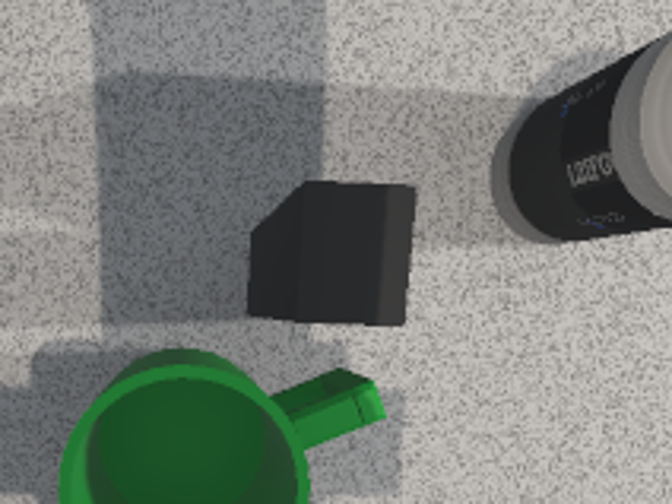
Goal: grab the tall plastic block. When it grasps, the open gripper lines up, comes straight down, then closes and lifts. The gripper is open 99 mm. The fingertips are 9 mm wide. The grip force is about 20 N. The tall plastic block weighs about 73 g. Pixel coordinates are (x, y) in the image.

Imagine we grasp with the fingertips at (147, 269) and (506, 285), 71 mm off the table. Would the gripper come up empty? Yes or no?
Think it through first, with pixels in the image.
Way in: clear.
The fingers overlap it by 38 mm from their tips.
Width at the pads: 24 mm
Once gripped, the pads press on it head-on.
Weight: about 73 g
Center of mass: (308, 268), 3 mm horizontally from the middle of where it's gripped
The pads can hold that.
Answer: No
